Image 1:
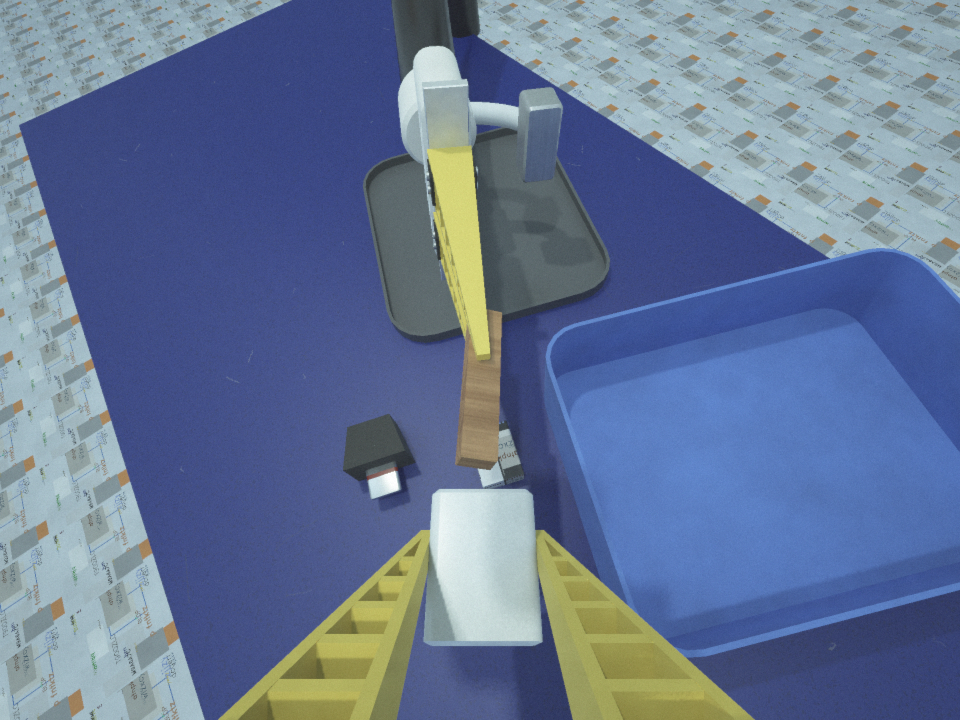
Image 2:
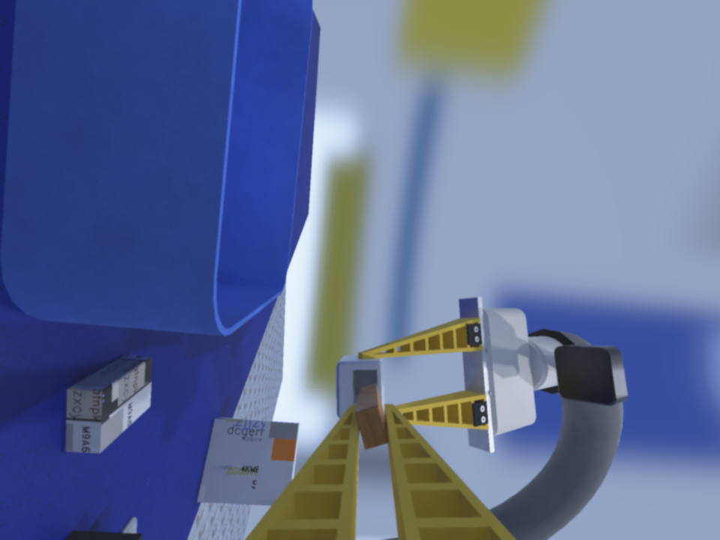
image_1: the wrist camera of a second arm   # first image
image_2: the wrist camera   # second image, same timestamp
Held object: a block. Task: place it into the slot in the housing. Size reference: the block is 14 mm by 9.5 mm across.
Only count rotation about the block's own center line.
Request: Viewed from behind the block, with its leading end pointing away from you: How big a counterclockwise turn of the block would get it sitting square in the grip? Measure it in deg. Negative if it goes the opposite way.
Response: -15
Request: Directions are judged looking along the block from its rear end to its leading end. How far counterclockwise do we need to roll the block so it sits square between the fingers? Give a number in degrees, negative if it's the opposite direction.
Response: -15
